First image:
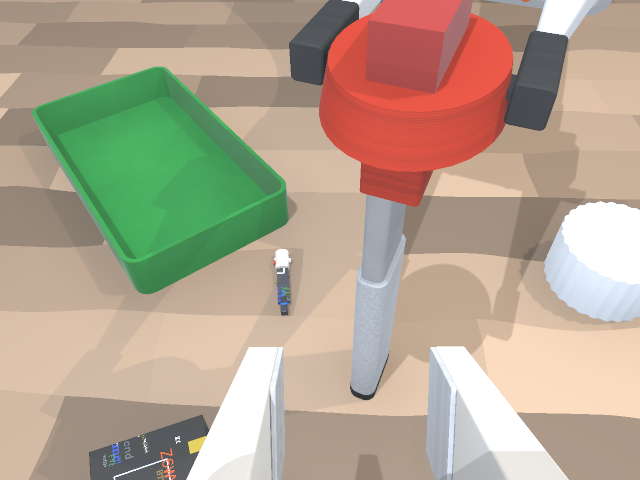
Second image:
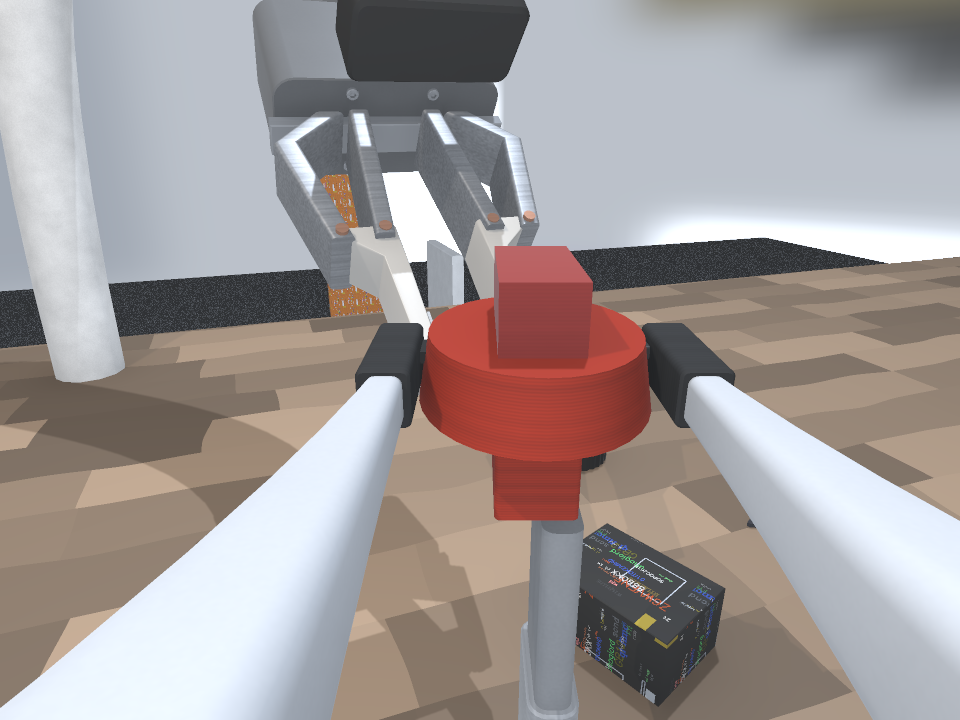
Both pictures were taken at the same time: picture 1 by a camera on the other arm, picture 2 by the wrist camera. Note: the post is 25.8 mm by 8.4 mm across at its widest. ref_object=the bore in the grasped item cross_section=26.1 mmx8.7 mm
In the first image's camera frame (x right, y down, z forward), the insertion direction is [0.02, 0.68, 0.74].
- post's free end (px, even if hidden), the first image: [392, 152]
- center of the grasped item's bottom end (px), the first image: [405, 162]
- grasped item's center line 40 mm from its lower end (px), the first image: [423, 27]
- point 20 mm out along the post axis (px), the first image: [399, 93]
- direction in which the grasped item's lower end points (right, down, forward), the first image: [0.02, 0.68, 0.74]
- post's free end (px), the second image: [556, 496]
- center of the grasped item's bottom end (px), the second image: [529, 475]
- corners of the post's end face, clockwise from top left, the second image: [532, 465], [568, 465], [586, 533], [542, 533]
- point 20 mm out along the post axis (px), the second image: [561, 412]
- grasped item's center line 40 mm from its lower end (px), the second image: [535, 300]
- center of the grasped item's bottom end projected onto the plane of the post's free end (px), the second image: [529, 482]
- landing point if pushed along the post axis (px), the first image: [405, 167]
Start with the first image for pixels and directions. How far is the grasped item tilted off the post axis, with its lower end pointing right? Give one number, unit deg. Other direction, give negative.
0.0
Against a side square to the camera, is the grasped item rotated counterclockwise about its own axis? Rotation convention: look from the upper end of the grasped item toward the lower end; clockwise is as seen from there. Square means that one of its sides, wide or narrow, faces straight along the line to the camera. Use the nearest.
no
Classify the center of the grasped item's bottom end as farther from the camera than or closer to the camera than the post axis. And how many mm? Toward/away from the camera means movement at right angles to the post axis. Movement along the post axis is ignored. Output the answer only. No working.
closer, 6.6 mm
